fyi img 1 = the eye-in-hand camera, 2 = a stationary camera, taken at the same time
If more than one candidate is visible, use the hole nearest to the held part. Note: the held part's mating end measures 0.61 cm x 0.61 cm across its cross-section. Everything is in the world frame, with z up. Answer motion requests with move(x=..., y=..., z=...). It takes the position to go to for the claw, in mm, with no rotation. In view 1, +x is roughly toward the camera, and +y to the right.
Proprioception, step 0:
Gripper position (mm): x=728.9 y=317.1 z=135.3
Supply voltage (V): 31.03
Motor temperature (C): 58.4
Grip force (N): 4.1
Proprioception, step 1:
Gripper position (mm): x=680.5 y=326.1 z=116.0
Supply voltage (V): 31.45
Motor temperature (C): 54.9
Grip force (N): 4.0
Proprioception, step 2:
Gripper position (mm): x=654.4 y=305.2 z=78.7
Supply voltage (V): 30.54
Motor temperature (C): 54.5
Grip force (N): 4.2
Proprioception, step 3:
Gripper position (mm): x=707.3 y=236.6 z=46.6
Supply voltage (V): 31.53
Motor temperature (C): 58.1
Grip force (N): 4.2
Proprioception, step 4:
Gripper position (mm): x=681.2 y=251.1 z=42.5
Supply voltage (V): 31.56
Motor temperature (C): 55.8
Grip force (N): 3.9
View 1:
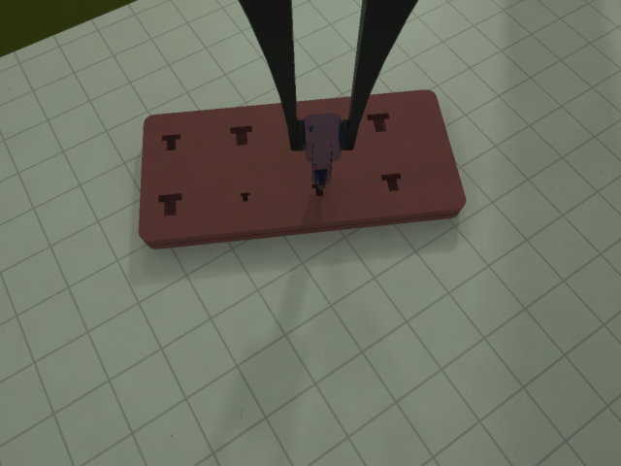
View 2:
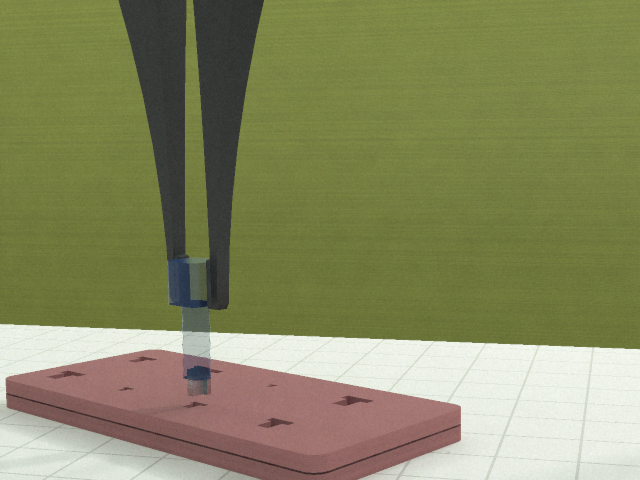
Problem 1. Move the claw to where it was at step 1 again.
move(x=680.5, y=326.1, z=116.0)
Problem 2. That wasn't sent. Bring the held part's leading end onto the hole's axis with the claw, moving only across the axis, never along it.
move(x=682.0, y=250.2, z=42.5)
